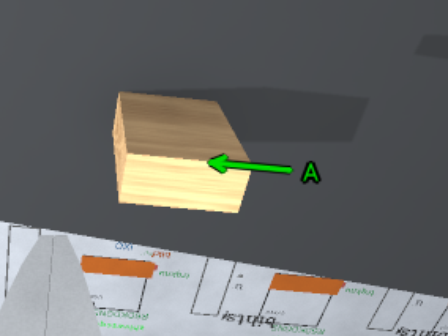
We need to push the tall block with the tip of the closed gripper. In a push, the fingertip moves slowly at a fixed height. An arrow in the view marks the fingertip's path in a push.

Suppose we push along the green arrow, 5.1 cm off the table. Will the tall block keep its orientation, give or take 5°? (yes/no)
yes
